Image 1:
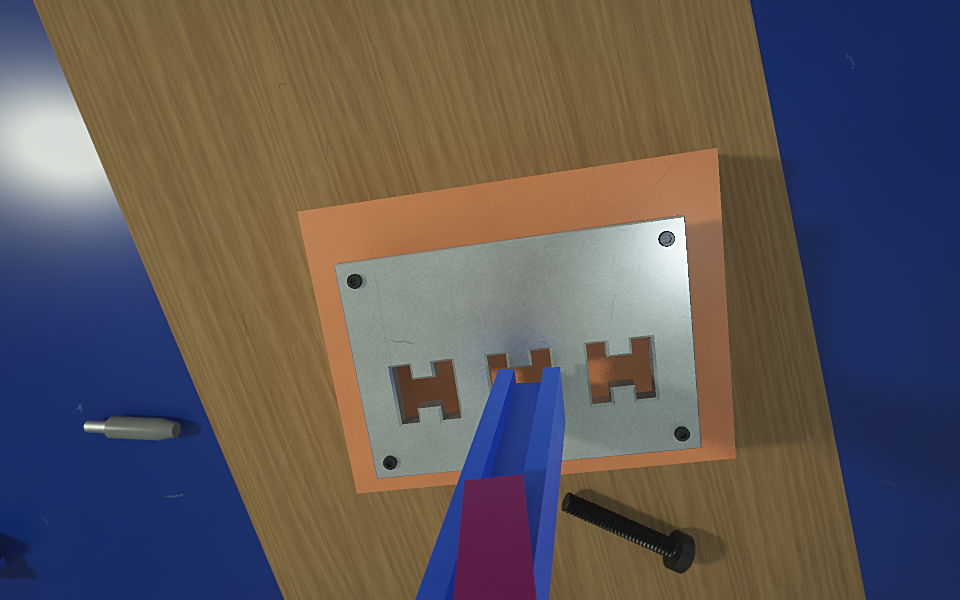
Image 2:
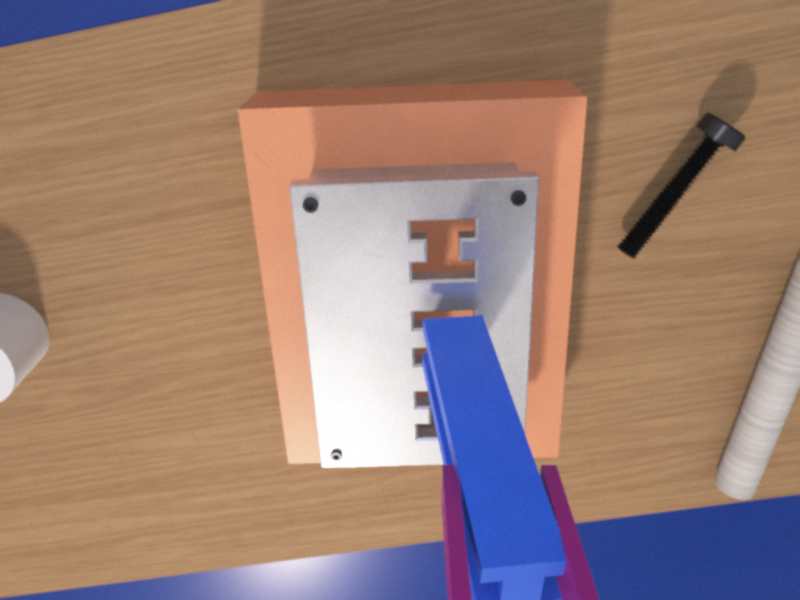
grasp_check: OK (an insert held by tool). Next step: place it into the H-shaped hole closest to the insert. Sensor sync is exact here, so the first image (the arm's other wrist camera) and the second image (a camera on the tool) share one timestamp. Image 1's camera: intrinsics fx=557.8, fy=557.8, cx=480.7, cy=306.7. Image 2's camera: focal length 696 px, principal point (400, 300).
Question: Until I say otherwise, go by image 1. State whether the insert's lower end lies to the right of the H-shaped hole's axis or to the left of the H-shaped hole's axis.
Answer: Right
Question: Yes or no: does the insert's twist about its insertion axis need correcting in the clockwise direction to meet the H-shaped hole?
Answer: No
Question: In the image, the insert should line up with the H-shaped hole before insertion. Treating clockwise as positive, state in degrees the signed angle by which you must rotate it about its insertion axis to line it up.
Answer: -2°
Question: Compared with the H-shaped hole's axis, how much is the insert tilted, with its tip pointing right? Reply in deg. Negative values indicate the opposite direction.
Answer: +6
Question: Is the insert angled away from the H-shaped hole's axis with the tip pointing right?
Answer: Yes
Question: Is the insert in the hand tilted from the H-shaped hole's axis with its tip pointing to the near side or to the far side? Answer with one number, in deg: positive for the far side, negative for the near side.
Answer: -8
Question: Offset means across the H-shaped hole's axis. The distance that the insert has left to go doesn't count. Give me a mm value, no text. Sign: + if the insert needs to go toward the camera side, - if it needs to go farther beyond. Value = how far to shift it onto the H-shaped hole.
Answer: 1.6
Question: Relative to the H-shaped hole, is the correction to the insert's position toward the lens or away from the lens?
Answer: Toward the lens
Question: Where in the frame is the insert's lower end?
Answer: (532, 395)
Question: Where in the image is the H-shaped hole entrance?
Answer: (522, 383)
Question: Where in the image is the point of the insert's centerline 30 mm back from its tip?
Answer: (518, 457)
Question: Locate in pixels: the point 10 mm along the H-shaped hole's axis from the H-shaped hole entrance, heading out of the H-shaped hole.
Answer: (521, 395)
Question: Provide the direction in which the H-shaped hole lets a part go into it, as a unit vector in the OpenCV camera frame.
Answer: [0.08, -0.21, 0.97]
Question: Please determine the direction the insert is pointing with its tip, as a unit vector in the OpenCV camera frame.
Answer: [0.19, -0.34, 0.92]
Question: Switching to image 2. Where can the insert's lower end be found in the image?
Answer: (451, 340)
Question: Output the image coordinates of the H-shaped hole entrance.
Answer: (444, 338)
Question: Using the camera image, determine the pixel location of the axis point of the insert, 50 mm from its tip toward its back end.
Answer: (487, 468)
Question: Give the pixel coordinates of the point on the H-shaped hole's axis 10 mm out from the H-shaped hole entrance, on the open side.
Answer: (445, 355)
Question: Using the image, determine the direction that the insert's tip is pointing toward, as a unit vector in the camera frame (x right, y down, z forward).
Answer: [-0.11, -0.56, 0.82]
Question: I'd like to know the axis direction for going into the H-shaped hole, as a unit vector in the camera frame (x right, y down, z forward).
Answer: [0.01, -0.45, 0.89]
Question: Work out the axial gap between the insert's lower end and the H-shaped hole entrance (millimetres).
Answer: 6.0 mm
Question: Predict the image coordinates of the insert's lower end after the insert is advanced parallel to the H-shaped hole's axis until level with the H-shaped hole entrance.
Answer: (450, 330)
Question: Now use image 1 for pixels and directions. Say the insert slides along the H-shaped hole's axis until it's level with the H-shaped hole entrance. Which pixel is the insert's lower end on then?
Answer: (532, 388)
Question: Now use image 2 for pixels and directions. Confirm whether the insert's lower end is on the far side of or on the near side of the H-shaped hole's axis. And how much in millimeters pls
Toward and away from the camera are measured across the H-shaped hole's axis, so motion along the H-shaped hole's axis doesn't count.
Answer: Near side, 2.6 mm
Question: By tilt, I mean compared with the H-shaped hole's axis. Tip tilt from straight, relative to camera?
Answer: 8° toward the camera.
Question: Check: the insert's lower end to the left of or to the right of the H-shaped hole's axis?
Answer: Right
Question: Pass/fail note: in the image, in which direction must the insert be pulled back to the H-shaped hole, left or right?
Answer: Left
